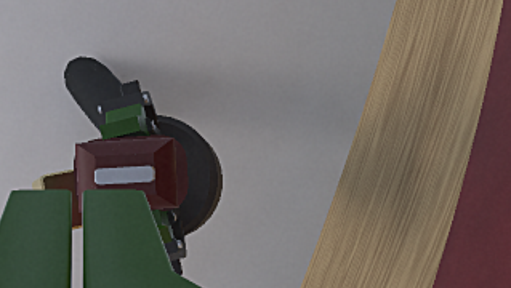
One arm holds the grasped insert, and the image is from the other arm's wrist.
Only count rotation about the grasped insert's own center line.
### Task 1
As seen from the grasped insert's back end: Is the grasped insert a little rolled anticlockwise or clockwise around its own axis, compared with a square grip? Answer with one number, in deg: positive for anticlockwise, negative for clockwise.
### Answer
10
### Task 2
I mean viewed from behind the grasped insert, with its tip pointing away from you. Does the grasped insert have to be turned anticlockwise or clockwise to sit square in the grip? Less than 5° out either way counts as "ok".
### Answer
Clockwise
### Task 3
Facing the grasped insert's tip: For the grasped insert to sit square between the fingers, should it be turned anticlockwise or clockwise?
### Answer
Anticlockwise
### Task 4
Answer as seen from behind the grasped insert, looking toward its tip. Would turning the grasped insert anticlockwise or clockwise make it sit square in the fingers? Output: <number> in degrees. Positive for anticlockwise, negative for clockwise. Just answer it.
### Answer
-10
